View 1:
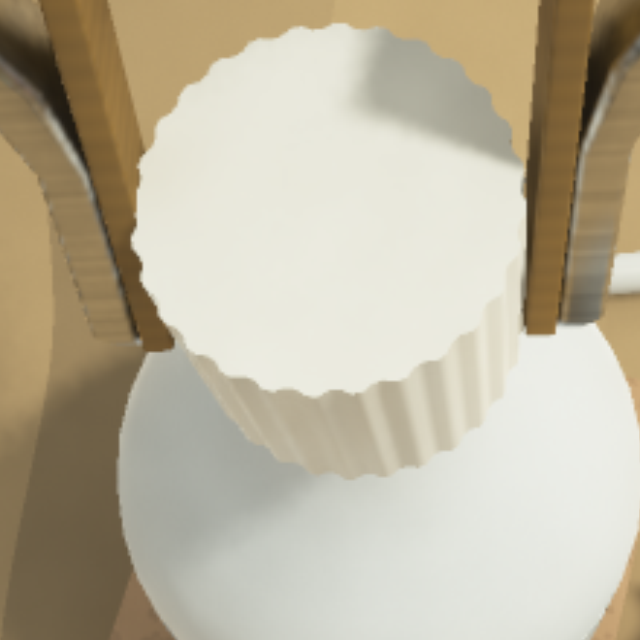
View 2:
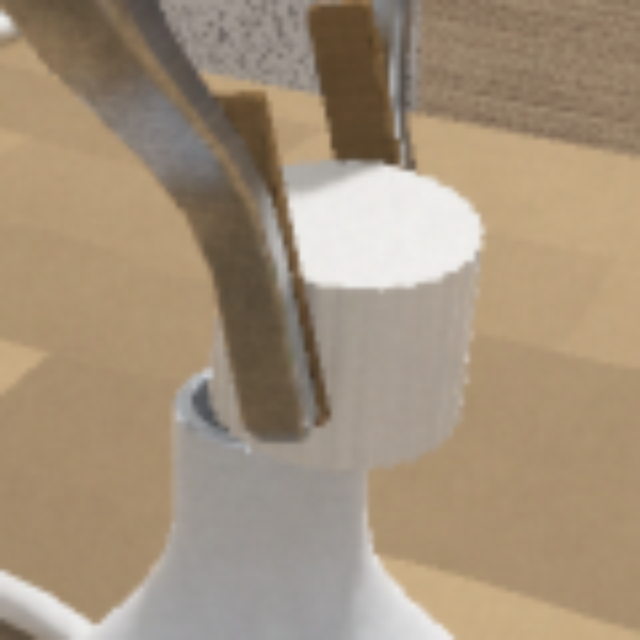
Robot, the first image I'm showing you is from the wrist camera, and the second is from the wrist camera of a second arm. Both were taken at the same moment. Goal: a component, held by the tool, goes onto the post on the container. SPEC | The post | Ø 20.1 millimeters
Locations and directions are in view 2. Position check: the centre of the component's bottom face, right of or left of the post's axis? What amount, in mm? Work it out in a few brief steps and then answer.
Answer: Bottom at [336, 397], post at [272, 399]
Gap along the axis ≈ 1.6 mm
Pushed straight on, it lands at [335, 411]
Its miss has a component of 63.2 px right
Scale that way ≈ 9.8 px/mm
Offset = 63.2 / 9.8 = 6.4 mm
So: Right, 6.4 mm
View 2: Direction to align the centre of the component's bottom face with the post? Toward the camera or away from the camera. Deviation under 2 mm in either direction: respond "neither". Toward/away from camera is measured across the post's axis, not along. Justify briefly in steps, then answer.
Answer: View 2: bottom at [336, 397], post at [272, 399]
View 1: bottom at [360, 321], post at [359, 253]
Let g be the gap along the axis, d the offset away from view 2's camera, and s the offset to the right in view 2
s ≈ 6.4 mm
In view 2 it looks 0.2 mm out along the axis: 0.89 g + 0.47 d - 0.01 s = 0.2
In view 1 it looks -0.4 mm across the axis (right is positive): 0.95 d + 0.31 s = -0.4
Solving: g = 1.6 mm, d = -2.5 mm
So: Away
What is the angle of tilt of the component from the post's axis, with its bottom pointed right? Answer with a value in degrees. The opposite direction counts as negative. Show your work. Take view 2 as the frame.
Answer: Bottom at [336, 397]
20 mm back along its center line: [353, 226]
If it were straight, that would be at [341, 217]
The difference has a component of 12.0 px right
At about 10.08 px/mm, that's 12.0 / 10.08 = 1.2 mm
Its top leans asin(1.2 / 20) = 3° that way, so its bottom points left
So: -3
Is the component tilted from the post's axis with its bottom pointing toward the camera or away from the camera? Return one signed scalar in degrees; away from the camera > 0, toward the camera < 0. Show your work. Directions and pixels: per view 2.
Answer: If it were straight, the component would be seen about 62° from end-on
It's seen about 57° from end-on
Its top leans 62 - 57 = 5° toward the camera, so its bottom points away from the camera
So: 5
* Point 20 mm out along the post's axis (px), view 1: [346, 105]
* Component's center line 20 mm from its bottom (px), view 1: [327, 208]
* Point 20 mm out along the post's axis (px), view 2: [277, 220]
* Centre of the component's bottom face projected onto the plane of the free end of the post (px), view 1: [361, 330]
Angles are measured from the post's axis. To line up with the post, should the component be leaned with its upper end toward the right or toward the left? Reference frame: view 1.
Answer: Its upper end should be leaned toward the right.
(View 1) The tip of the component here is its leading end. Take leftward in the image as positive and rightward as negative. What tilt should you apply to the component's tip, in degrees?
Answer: 4°
